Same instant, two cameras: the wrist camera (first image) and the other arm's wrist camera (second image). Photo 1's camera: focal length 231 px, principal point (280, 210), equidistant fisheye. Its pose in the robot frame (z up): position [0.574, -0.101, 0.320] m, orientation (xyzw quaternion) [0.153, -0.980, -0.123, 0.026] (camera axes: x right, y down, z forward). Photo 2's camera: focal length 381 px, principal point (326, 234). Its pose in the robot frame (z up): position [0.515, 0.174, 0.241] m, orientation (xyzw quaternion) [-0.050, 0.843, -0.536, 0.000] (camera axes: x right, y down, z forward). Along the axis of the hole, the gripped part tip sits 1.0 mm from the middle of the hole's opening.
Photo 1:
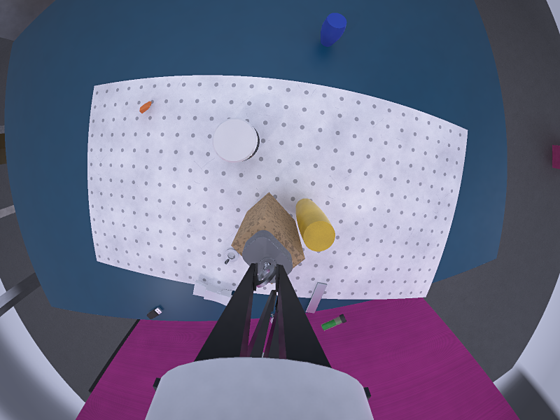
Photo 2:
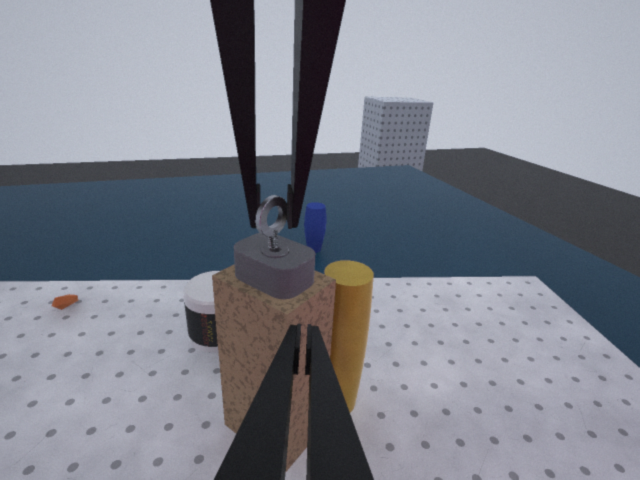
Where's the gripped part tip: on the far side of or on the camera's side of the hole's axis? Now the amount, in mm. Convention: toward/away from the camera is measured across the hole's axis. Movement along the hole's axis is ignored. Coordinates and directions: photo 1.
camera's side, 1.3 mm
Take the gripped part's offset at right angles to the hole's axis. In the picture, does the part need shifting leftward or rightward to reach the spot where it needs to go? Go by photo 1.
It needs shifting rightward.
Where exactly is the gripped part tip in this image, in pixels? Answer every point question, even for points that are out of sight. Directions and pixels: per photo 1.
(266, 264)
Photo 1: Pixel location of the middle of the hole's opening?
(267, 265)
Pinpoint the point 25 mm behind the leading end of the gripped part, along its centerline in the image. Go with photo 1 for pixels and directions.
(265, 280)
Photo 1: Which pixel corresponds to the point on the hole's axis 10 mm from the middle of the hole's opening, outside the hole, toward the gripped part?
(267, 271)
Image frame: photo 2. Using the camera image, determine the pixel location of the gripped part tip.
(273, 246)
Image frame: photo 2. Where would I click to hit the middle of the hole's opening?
(275, 249)
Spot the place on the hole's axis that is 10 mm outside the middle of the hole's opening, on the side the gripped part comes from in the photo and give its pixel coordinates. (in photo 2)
(275, 232)
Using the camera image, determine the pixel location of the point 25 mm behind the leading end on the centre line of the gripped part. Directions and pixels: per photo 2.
(272, 204)
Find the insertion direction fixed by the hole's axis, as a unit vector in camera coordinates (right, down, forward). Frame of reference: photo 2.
[-0.05, 0.90, 0.43]
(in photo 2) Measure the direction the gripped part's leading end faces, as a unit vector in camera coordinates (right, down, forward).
[-0.05, 0.89, 0.45]
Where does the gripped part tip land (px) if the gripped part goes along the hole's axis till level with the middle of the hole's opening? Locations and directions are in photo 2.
(273, 248)
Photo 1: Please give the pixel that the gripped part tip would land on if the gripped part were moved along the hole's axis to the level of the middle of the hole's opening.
(266, 264)
